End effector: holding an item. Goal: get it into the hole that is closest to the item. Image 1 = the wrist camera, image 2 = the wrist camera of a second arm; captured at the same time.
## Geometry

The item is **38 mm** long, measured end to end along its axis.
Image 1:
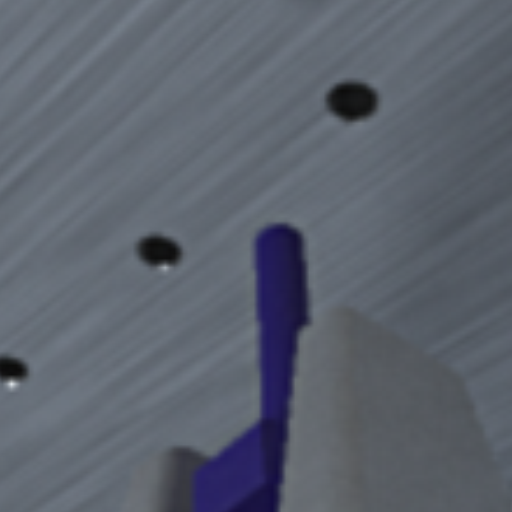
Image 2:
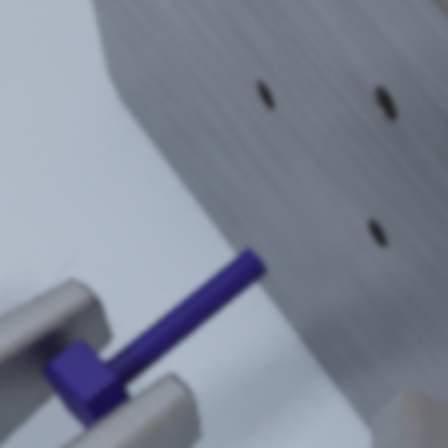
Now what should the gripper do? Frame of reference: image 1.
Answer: Swing the item's tail end 7° to the left and 7° further from the camera, pivoting on its tip. Shift the item 6.1 mm to the right. Then slide it straight in.
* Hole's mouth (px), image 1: (352, 102)
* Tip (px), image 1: (279, 243)
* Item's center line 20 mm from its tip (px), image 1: (288, 387)
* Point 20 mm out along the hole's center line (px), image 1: (340, 240)
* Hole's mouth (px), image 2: (377, 234)
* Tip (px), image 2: (256, 261)
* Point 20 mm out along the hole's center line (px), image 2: (275, 292)
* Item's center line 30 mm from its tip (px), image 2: (113, 376)
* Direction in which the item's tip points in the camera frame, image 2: [0.74, -0.64, 0.20]
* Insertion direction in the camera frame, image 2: [0.84, -0.51, 0.17]
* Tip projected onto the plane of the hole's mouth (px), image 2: (364, 200)
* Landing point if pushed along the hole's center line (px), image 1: (295, 100)
